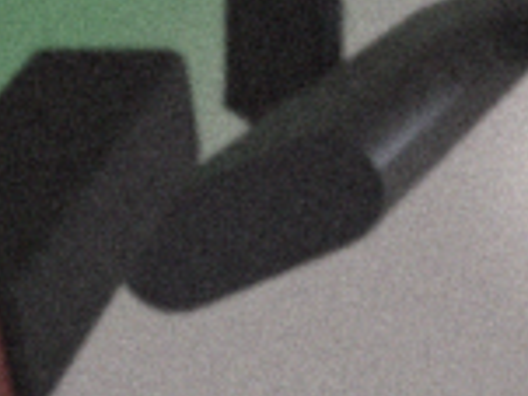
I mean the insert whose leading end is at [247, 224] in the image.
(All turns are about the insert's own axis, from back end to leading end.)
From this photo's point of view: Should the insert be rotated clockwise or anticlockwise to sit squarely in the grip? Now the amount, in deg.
Clockwise, 17 degrees
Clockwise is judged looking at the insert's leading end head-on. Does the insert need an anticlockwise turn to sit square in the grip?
No
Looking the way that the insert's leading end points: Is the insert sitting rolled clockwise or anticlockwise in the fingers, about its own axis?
Clockwise
